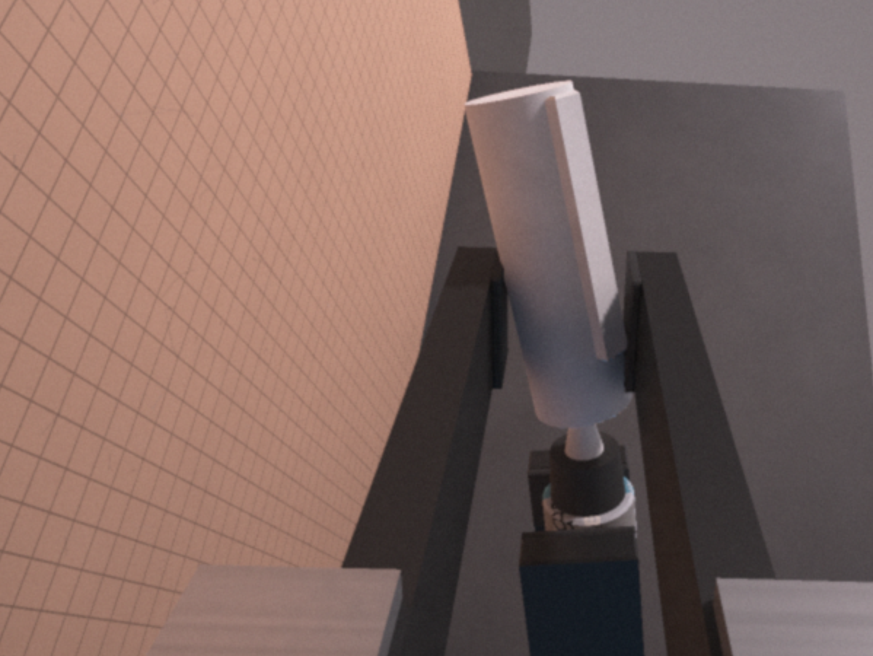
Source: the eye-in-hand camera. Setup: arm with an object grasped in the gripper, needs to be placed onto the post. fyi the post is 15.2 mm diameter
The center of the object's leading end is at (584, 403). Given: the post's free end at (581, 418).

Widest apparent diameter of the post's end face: 23 px
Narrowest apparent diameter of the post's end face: 12 px
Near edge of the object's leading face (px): (585, 427)
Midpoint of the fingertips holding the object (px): (565, 302)
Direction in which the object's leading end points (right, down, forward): [0.20, 0.94, 0.28]
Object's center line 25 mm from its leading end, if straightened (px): (573, 279)
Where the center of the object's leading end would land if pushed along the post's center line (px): (586, 428)
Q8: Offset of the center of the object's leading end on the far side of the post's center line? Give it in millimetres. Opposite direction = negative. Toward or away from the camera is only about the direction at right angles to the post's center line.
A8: -3.8
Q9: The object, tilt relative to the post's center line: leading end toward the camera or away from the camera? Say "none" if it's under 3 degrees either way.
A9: Toward
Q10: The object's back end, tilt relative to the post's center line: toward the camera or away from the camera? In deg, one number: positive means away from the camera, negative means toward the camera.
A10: +4
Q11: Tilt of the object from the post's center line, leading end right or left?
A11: Right
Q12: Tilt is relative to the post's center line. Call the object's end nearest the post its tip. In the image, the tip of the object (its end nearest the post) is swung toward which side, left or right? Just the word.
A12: right
